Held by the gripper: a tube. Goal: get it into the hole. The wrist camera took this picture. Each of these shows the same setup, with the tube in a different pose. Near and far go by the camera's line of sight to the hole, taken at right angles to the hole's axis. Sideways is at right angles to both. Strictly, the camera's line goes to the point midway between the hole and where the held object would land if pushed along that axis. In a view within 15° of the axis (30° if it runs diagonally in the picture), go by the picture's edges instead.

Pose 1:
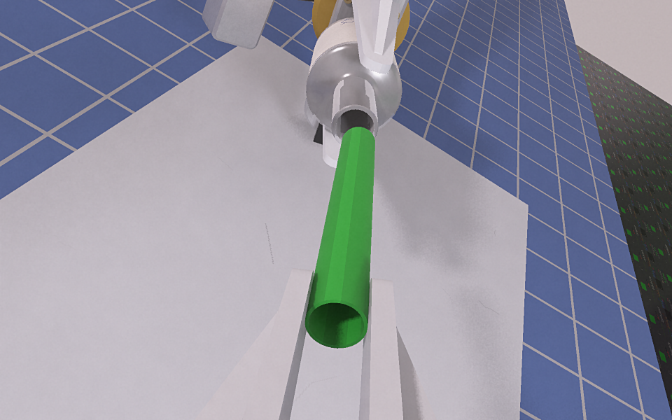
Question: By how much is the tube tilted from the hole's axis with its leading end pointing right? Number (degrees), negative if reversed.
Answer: 3.4
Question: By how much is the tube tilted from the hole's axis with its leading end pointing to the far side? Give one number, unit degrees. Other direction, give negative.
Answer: 3.8
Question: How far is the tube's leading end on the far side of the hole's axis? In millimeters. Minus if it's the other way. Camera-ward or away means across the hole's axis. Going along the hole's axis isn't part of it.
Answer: -5.2
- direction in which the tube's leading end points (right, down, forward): [0.09, -0.48, 0.87]

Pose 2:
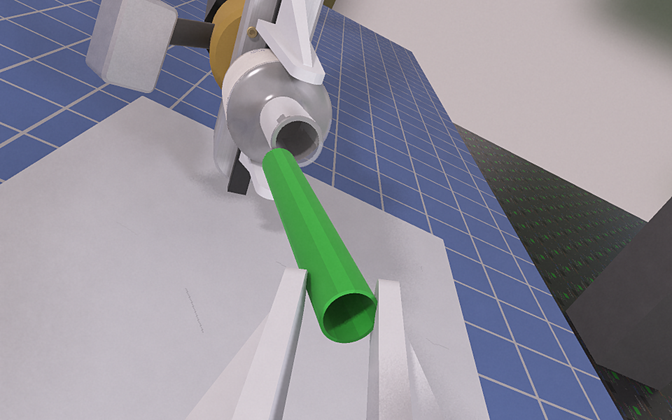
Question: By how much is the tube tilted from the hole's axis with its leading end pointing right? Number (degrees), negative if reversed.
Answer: -0.2
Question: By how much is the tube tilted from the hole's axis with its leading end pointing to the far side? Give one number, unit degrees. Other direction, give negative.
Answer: -0.1
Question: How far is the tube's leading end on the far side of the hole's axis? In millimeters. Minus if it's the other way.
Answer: 2.5
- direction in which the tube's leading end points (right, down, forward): [-0.24, -0.38, 0.89]

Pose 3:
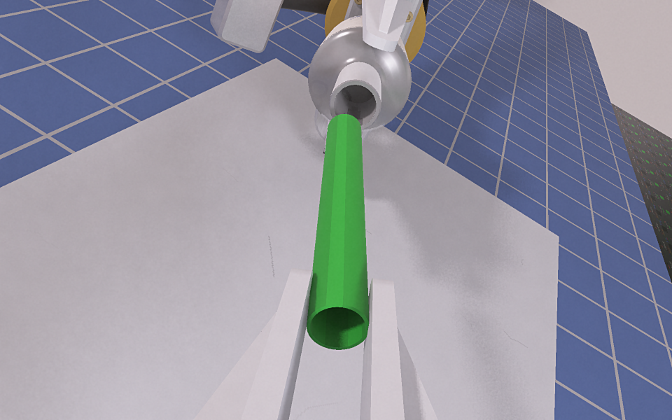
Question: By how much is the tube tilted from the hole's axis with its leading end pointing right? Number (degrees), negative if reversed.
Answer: -4.0
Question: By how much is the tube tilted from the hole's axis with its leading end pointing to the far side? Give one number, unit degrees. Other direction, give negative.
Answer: -5.2
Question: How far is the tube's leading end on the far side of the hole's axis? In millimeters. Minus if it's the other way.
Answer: 4.5
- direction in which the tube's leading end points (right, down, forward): [0.03, -0.53, 0.85]

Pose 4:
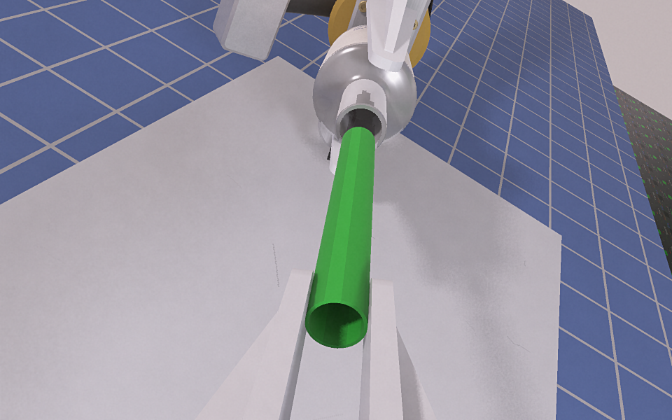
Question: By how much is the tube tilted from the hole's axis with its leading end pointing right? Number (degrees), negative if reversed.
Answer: 0.1
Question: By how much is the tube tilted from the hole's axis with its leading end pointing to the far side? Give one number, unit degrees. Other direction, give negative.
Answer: -0.7
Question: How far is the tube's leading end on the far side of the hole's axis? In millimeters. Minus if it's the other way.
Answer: 1.6
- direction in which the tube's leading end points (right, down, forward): [0.09, -0.48, 0.87]

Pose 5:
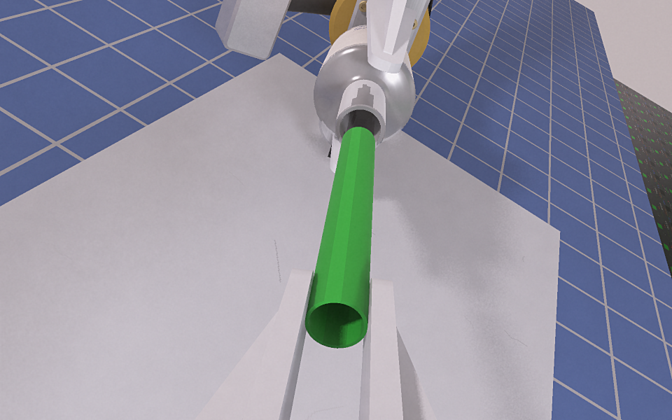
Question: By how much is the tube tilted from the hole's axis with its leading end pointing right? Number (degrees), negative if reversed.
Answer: 0.0
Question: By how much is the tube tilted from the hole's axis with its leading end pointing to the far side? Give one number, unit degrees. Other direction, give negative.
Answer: 0.0
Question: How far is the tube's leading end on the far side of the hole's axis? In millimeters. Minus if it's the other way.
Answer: 0.0
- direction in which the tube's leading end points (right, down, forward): [0.09, -0.48, 0.87]

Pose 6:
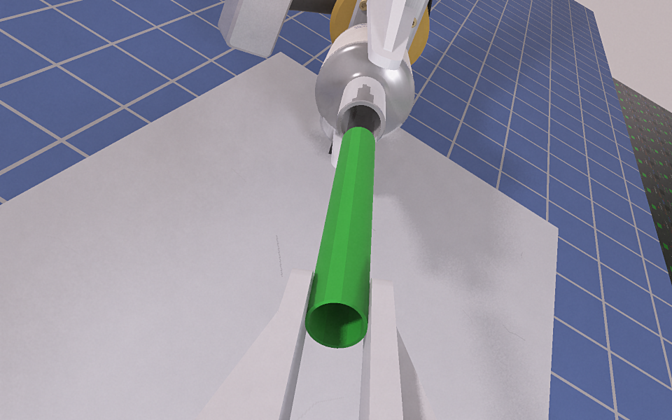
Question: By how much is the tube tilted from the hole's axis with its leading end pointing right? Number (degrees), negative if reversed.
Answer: 0.0
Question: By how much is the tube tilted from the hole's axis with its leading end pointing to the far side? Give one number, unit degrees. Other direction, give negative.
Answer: 0.0
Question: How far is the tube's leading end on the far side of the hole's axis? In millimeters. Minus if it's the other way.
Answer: 0.0
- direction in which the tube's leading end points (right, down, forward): [0.09, -0.48, 0.87]
